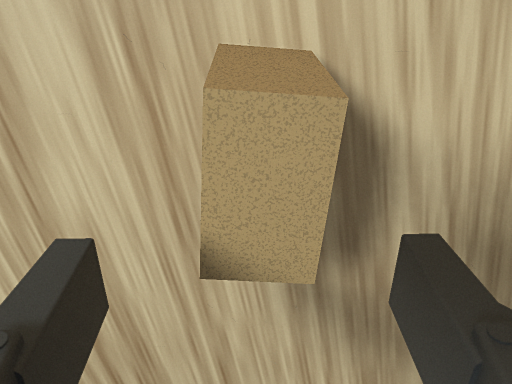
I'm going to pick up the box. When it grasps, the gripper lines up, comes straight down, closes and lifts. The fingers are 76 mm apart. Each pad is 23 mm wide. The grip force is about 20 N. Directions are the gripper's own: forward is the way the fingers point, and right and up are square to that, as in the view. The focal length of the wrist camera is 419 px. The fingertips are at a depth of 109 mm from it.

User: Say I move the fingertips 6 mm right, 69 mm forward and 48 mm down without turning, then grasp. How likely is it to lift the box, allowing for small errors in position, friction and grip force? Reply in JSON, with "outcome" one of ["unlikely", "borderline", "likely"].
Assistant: {"outcome": "unlikely"}

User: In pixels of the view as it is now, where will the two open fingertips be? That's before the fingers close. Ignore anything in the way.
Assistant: [179, 258] and [344, 256]
